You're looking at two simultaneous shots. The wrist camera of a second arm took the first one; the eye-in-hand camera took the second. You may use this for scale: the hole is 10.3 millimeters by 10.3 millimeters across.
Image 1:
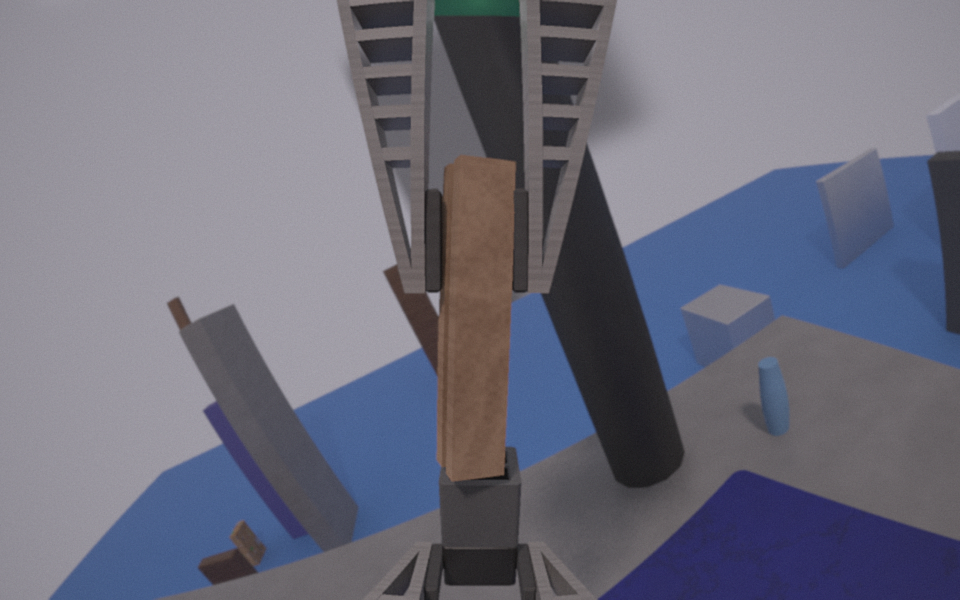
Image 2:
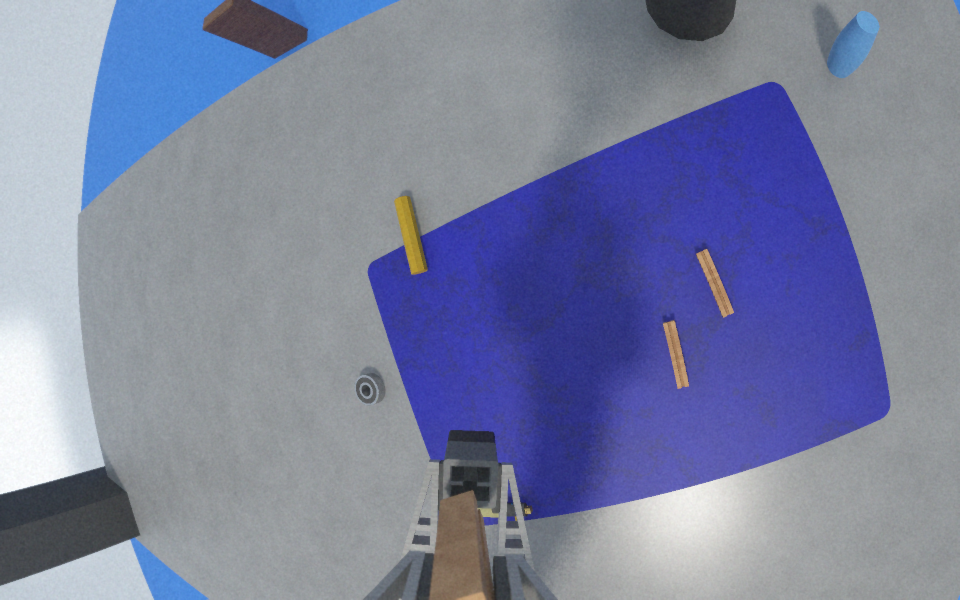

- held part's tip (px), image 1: (469, 467)
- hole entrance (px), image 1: (479, 464)
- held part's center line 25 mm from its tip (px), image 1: (473, 324)
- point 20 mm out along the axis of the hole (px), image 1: (479, 364)
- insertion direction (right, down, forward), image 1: [0.00, 0.99, 0.16]
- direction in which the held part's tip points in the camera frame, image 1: [-0.03, 1.00, 0.05]
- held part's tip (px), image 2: (462, 509)
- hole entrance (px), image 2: (470, 484)
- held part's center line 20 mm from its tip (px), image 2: (462, 541)
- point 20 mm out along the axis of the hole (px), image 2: (469, 520)
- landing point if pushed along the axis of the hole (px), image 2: (462, 504)
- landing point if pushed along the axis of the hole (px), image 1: (469, 482)
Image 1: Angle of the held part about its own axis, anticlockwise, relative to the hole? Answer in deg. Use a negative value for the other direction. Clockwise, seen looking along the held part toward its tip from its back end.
21
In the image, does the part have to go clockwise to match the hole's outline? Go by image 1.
Yes.
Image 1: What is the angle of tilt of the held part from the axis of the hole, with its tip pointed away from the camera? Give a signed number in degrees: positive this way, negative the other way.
-6
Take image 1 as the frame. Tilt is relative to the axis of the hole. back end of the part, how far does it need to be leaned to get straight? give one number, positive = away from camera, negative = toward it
-6°
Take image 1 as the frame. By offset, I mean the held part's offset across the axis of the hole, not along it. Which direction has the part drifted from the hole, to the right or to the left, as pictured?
It has drifted to the left.
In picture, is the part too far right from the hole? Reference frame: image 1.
No
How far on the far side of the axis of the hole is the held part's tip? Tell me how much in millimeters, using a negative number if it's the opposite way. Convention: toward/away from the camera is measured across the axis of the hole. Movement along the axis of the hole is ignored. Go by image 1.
-6.3
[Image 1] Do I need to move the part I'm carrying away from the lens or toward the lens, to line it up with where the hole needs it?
I need to move it away from the lens.
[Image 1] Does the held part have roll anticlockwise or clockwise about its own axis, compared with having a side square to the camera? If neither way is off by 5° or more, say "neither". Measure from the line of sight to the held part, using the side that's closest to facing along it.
anticlockwise
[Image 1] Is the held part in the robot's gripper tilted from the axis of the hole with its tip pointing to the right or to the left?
left
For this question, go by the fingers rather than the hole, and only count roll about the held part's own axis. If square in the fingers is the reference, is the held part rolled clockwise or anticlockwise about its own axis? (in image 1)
anticlockwise
